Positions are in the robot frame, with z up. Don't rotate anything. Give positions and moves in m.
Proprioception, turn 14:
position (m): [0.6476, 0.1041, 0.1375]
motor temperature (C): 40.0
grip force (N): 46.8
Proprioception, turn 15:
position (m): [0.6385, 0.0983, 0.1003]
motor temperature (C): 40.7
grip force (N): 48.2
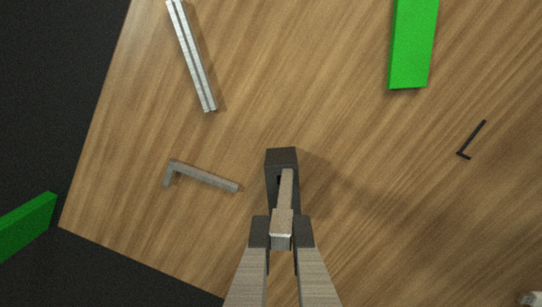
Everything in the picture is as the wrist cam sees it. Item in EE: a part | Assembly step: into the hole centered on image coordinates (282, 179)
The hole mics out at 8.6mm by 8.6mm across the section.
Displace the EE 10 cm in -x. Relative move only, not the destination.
[-0.1000, 0.0000, 0.0000]
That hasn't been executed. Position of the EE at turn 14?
[0.6476, 0.1041, 0.1375]
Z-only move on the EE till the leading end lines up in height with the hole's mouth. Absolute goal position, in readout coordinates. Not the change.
[0.6385, 0.0983, 0.0994]
